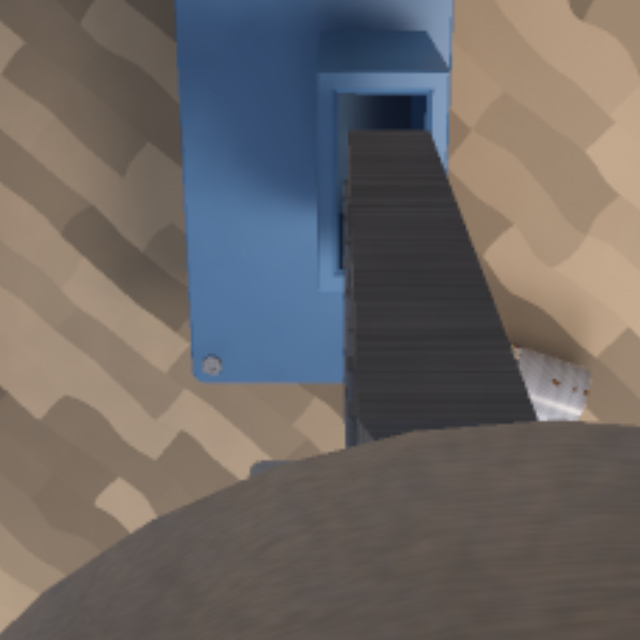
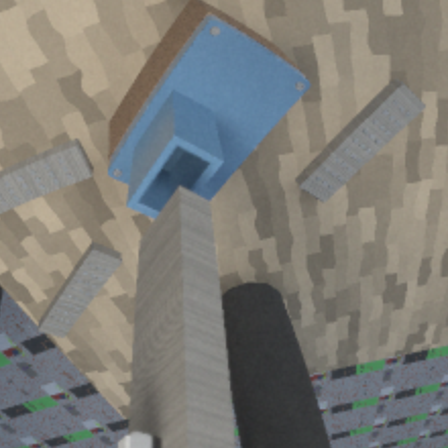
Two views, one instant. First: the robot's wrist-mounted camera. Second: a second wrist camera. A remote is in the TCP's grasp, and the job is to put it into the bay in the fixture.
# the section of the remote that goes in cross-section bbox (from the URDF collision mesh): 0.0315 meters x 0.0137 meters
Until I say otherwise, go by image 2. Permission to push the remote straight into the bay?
Yes. It's lined up and straight, so guide it straight in.
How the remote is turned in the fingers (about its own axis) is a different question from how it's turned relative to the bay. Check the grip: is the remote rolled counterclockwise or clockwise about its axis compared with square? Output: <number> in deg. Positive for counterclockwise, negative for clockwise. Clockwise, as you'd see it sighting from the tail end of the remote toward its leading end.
0
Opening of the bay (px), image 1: (381,185)
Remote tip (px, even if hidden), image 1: (387,221)
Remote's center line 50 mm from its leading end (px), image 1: (399,307)
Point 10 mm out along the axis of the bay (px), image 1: (383,196)
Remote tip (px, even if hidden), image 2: (173,219)
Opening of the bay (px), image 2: (173,184)
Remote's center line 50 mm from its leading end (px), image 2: (174,304)
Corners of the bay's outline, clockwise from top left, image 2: (177,147), (210,164), (169,218), (138,203)
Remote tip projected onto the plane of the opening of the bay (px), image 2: (173,184)
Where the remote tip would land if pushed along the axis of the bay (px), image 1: (381,184)
